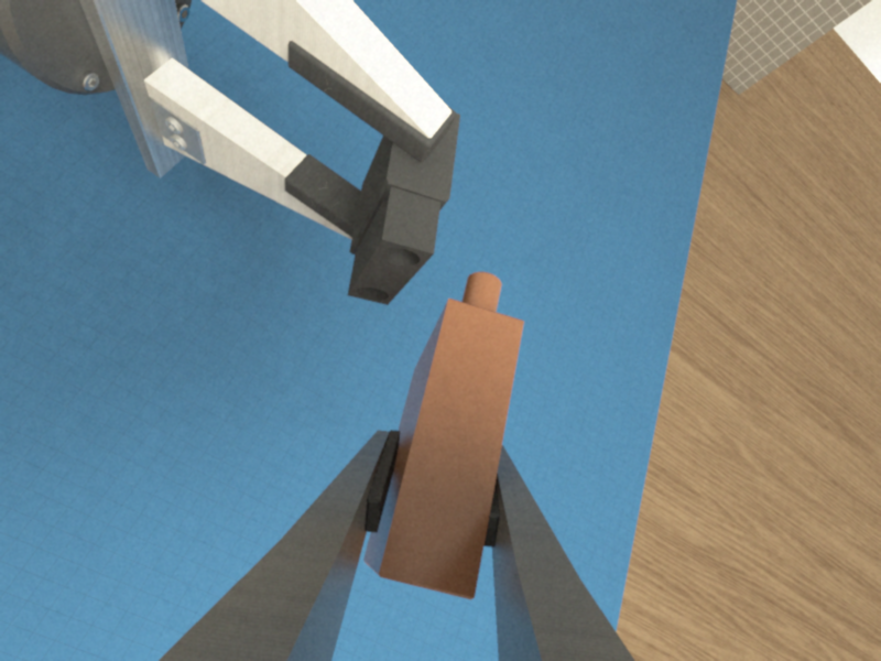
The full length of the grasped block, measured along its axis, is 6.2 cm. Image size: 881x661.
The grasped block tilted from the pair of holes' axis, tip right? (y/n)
Yes
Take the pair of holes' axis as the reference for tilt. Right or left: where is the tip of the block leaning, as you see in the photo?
right
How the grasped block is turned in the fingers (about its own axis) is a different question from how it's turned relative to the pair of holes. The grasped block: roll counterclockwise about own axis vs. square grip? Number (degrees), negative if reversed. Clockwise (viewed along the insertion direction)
-9.4
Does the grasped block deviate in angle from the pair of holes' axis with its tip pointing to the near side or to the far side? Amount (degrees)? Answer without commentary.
6.1 degrees to the far side
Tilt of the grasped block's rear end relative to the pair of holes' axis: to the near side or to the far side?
Near side
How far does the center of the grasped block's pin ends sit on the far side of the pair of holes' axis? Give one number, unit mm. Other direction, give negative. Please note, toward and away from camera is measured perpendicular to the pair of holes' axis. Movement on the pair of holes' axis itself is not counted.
0
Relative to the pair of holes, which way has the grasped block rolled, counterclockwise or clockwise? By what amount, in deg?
11.0 degrees counterclockwise
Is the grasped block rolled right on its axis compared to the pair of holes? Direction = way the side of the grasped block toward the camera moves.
No
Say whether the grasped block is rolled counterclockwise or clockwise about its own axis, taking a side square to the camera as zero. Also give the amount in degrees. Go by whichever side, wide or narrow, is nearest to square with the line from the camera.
8.4 degrees clockwise
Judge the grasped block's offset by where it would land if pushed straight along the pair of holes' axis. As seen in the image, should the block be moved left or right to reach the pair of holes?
Left
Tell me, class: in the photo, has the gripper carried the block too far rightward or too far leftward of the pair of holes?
It has carried it too far rightward.
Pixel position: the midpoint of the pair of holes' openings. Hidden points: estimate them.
(385, 277)
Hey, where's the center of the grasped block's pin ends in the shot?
(470, 304)
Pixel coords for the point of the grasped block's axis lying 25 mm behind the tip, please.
(448, 400)
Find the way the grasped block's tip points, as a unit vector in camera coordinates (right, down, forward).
[0.22, -0.89, 0.40]
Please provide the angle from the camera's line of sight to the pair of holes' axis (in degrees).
67.2
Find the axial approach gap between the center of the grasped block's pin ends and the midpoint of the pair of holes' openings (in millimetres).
4
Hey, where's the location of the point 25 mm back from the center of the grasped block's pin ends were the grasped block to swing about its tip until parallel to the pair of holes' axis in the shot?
(459, 404)
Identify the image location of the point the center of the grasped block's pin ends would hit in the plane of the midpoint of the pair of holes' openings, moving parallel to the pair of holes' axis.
(471, 289)
